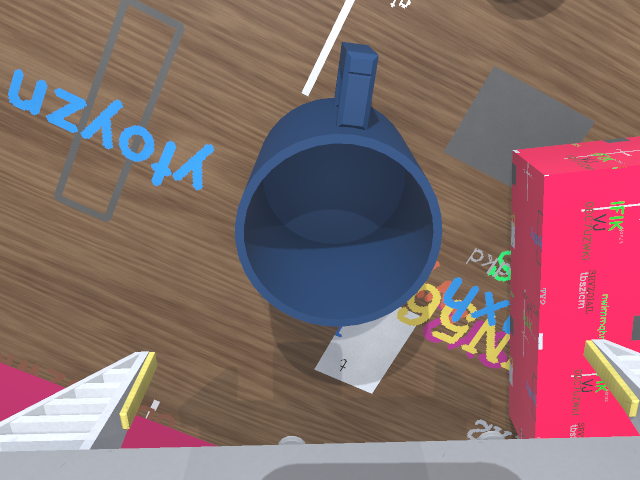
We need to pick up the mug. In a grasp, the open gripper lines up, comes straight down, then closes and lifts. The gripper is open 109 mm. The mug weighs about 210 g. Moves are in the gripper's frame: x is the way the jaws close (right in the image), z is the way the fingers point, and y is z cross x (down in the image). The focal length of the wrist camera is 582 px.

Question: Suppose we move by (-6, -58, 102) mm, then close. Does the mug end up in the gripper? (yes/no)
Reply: yes
